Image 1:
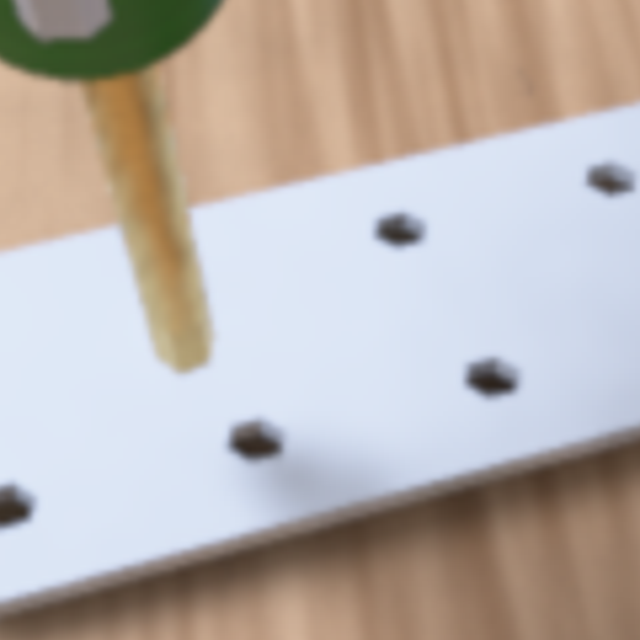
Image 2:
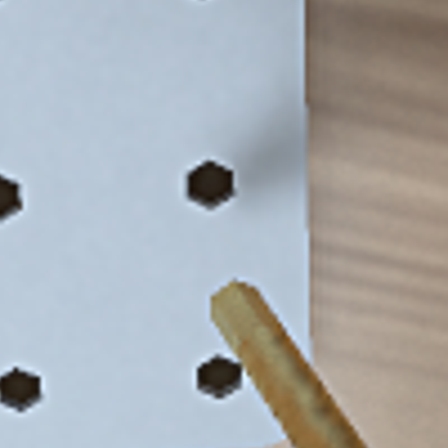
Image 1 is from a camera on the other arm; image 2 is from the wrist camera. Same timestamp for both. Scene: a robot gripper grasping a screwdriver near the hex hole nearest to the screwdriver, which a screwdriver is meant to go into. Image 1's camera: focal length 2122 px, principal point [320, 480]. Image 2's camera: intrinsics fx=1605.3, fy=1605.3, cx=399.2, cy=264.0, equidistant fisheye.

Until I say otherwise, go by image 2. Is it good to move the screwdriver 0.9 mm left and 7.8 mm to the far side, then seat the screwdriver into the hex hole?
No. That move goes the wrong way. Swing the screwdriver's back end 17° left and 12° to the near side, pivoting on its tip. Move the screwdriver 0.9 mm left and 7.8 mm to the near side. Then slide it straight in.
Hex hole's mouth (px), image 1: [256, 439]
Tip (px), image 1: [186, 348]
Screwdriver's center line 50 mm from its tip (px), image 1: [117, 67]
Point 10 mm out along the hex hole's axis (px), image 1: [254, 373]
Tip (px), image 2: [231, 300]
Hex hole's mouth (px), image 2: [210, 185]
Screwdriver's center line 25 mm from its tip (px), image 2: [318, 429]
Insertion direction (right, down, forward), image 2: [-0.15, -0.43, 0.89]
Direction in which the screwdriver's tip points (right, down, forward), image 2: [-0.45, -0.54, 0.71]
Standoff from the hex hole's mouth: 17.3 mm
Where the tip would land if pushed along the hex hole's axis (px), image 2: [223, 240]
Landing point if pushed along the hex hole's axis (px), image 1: [192, 467]
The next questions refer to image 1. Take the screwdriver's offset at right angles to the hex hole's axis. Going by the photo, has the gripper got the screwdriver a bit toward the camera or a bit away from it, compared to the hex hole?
A bit toward the camera, 3.7 mm.
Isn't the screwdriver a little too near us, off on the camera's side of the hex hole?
Yes
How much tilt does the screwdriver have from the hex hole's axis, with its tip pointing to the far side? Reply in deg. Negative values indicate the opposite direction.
20
